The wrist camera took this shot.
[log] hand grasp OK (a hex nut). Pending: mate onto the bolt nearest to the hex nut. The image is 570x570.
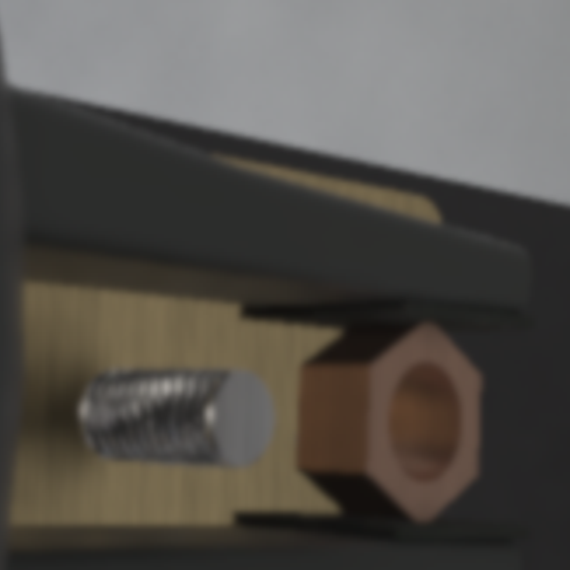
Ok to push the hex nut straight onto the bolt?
Yes. It's lined up and straight, so slide it straight on.
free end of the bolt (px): (243,418)
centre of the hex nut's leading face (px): (351,420)
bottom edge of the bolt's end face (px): (242,467)
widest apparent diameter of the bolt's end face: 97 px
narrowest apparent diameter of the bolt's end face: 65 px
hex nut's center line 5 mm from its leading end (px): (405,421)
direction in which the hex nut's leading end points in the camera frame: [-0.68, 0.01, 0.74]
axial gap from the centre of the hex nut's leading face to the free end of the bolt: 10.9 mm
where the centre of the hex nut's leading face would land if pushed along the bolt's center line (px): (242,417)
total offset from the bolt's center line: 0.2 mm
